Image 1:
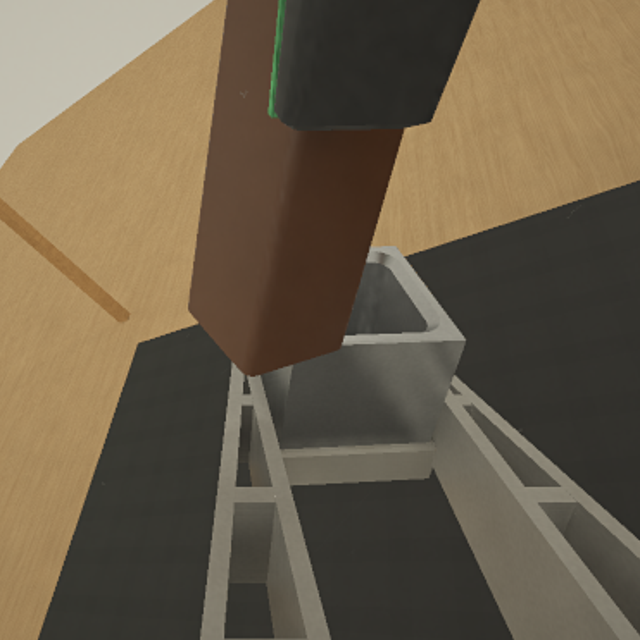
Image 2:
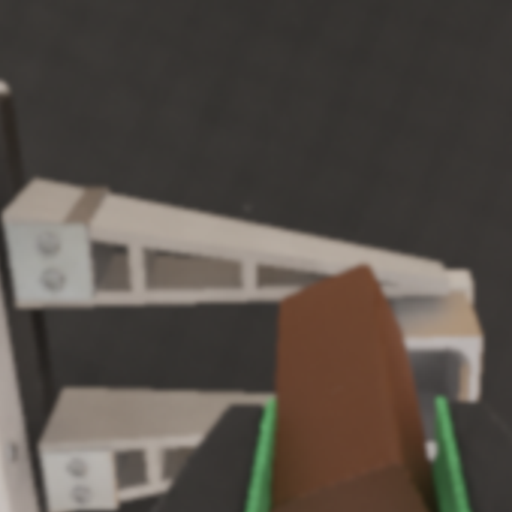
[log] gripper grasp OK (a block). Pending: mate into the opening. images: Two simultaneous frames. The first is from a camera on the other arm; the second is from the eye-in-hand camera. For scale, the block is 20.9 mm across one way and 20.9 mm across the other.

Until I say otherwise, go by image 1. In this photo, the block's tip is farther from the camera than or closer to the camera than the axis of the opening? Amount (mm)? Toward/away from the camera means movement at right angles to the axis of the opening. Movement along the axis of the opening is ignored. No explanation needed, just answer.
closer, 22 mm

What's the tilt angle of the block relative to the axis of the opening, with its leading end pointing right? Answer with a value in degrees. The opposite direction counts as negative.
-3

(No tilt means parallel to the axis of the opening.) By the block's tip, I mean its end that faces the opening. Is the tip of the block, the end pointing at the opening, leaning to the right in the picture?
No

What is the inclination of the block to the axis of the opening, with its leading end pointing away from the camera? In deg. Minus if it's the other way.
-4

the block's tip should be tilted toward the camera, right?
no

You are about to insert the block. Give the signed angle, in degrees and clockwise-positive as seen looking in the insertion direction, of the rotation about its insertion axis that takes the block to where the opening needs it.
+24°

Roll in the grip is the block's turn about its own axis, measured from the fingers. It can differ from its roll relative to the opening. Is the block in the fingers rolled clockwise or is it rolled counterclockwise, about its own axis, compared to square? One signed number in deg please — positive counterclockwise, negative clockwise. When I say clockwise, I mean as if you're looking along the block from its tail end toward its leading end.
23

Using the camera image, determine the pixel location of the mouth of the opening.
(352, 288)

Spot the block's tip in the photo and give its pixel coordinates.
(262, 327)

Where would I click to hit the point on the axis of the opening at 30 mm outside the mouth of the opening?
(381, 155)

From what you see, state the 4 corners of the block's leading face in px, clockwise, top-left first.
(183, 306), (273, 285), (345, 348), (247, 380)

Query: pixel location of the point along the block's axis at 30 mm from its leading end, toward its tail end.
(293, 173)

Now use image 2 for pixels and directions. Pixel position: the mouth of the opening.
(407, 402)

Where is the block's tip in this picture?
(342, 320)

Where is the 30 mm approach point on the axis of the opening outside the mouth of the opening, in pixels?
(417, 477)

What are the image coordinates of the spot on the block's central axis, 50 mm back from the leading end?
(355, 467)

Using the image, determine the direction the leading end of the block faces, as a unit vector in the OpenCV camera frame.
[-0.04, -0.55, 0.83]

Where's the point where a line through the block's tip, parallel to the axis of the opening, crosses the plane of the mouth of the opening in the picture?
(343, 314)

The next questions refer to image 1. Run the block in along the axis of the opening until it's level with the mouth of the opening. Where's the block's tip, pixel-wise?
(260, 340)
